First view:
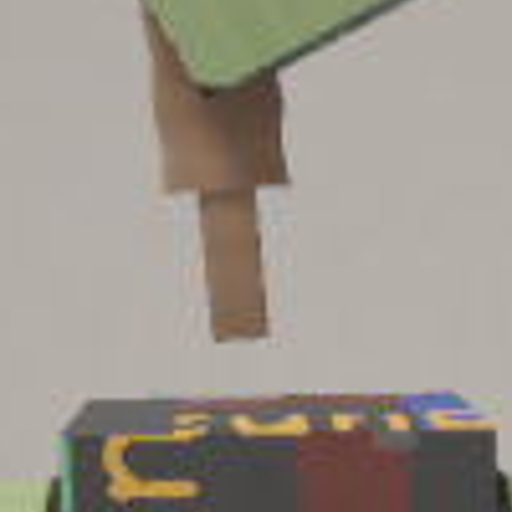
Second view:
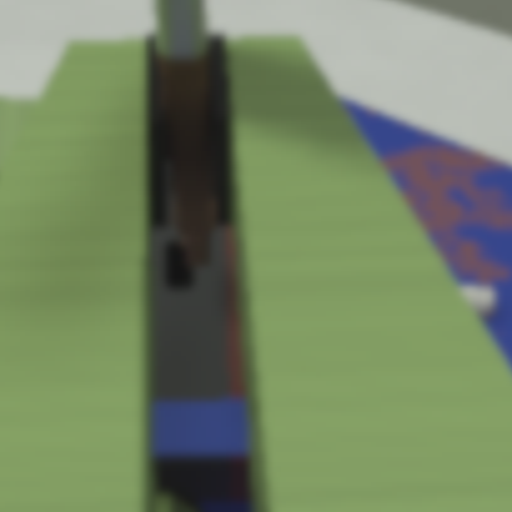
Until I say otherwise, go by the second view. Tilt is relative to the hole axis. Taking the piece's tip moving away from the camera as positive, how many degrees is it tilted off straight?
-3°
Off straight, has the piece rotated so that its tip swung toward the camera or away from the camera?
Toward the camera
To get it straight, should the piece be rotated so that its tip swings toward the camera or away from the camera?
Away from the camera
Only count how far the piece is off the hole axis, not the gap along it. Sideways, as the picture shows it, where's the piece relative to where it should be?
Too far right
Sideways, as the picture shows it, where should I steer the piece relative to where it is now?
Further left
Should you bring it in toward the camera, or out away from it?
Out away from it
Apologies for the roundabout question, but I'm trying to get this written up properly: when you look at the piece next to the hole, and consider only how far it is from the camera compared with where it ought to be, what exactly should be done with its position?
Move it farther from the camera
